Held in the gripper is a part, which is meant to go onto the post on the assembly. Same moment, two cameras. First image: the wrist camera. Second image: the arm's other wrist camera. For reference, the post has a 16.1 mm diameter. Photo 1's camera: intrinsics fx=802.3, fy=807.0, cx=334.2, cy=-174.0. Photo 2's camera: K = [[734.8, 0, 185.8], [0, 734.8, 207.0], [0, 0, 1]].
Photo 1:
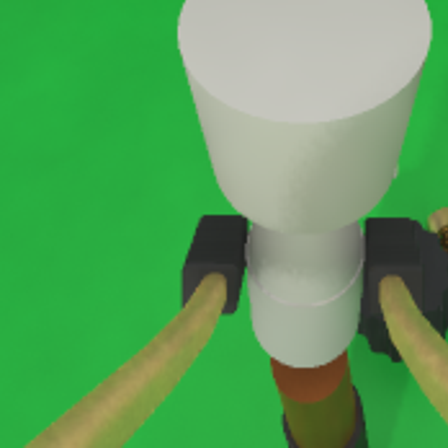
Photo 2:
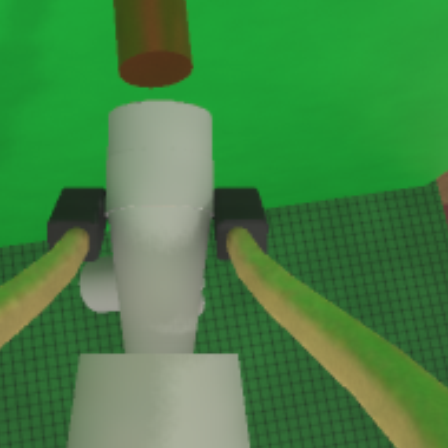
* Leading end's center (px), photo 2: [160, 116]
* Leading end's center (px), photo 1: [305, 309]
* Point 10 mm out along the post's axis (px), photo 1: [304, 338]
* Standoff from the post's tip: 8 mm
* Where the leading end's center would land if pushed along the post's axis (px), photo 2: [157, 83]

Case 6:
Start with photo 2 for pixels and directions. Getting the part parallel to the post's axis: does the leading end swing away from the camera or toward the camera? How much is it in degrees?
Away, 7°
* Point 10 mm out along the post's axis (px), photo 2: [159, 112]
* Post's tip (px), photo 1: [308, 357]

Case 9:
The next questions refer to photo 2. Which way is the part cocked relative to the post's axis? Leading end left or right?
Right

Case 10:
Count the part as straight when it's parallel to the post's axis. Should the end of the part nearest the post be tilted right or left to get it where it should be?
left
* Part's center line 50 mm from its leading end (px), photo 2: [159, 348]
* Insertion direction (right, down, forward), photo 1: [0.07, 0.79, 0.61]
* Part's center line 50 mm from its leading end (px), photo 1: [305, 151]

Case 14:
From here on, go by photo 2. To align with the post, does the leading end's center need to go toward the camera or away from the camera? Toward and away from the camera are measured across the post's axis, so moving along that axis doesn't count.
Toward
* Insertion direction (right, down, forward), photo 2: [-0.09, -0.95, 0.31]
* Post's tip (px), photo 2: [155, 70]
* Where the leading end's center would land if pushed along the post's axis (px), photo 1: [309, 325]

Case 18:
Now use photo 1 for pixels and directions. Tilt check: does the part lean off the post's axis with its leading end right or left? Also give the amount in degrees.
Left, 7°

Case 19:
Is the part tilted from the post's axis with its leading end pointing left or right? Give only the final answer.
Left

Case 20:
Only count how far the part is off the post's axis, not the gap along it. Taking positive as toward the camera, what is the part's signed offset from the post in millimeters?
-6 mm

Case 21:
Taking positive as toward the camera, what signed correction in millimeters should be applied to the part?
+6 mm

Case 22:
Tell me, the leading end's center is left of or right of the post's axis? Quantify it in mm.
Right, 2 mm

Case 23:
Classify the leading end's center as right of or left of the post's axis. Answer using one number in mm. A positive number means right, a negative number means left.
2
